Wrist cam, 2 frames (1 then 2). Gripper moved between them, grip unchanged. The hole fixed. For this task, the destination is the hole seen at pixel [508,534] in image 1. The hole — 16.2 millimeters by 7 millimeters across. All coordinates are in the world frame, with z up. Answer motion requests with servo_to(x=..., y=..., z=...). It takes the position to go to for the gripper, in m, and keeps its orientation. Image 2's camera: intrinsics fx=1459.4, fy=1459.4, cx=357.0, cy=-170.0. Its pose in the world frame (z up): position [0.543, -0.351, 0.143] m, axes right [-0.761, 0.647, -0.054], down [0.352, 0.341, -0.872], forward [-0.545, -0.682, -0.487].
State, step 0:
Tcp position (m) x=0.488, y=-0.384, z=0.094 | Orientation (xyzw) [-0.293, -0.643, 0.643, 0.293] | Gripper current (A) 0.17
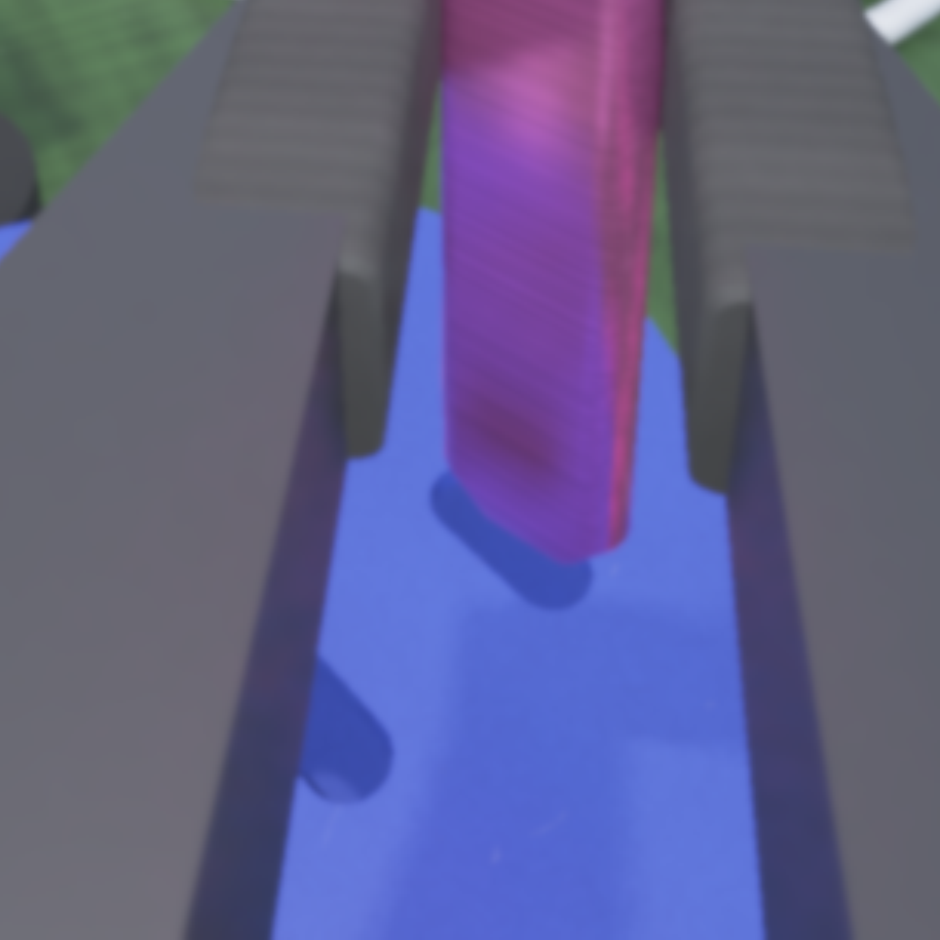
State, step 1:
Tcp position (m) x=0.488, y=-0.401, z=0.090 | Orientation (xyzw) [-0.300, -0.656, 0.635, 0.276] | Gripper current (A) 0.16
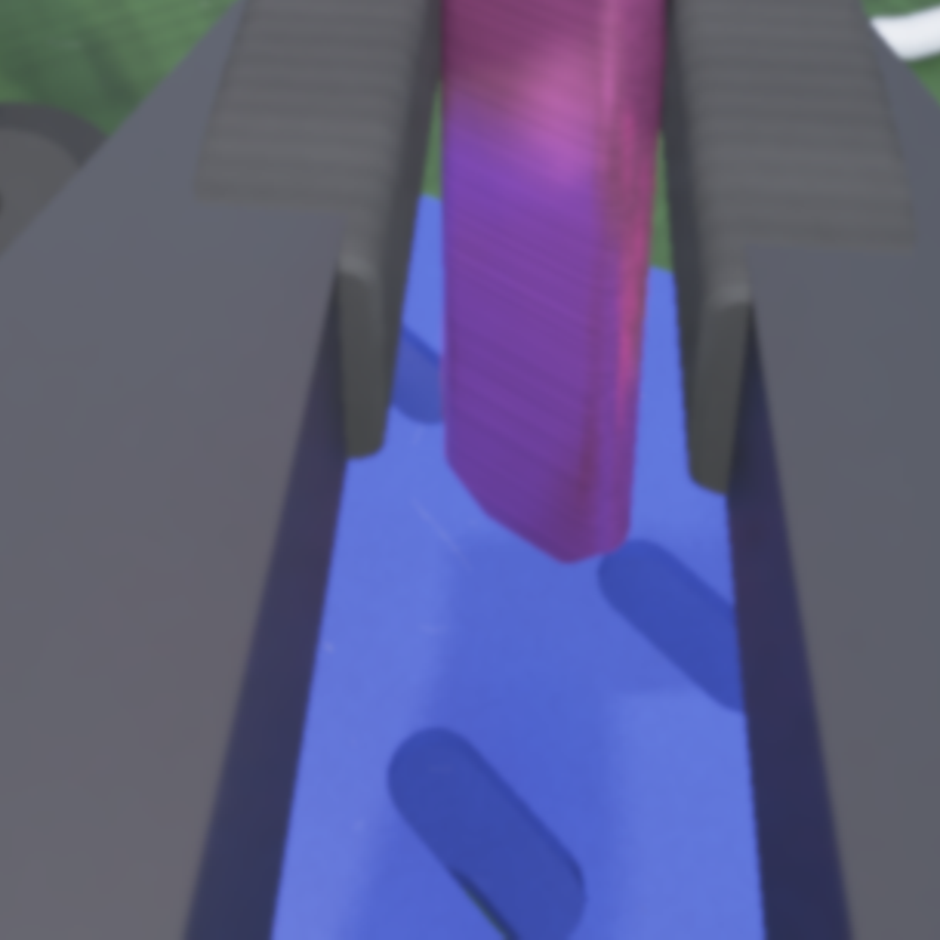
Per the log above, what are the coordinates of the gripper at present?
x=0.488, y=-0.401, z=0.090
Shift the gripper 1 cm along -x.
servo_to(x=0.478, y=-0.401, z=0.090)
